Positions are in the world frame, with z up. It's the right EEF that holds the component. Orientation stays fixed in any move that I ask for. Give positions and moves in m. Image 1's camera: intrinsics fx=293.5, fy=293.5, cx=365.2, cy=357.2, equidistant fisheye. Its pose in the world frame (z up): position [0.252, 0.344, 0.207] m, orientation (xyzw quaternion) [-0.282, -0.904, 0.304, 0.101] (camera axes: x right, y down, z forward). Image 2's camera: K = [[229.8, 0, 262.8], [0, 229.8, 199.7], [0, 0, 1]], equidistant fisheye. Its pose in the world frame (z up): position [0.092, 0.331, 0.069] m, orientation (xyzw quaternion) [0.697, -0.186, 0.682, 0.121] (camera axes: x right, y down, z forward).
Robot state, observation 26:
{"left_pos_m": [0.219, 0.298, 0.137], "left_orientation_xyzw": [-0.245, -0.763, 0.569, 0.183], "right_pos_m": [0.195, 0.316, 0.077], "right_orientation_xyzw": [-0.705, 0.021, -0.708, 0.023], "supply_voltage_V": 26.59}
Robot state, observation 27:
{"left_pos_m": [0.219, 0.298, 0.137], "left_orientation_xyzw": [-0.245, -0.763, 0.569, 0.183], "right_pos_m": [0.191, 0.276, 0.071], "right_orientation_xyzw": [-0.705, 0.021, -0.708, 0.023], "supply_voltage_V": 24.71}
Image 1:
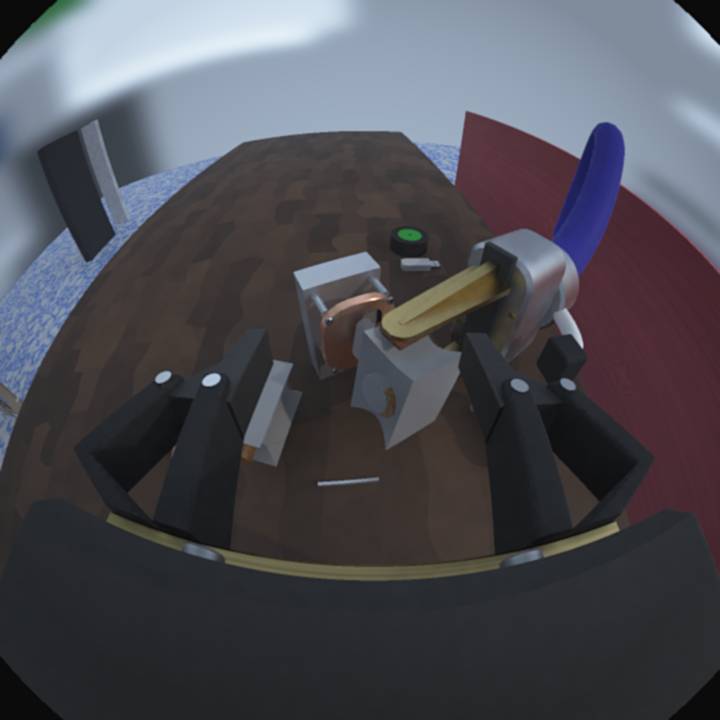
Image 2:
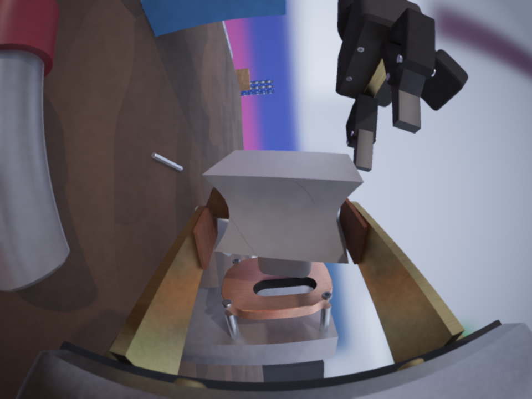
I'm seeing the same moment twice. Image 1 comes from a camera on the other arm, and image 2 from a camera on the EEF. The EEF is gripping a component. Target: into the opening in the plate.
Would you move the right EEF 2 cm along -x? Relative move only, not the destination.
[-0.020, 0.000, 0.000]
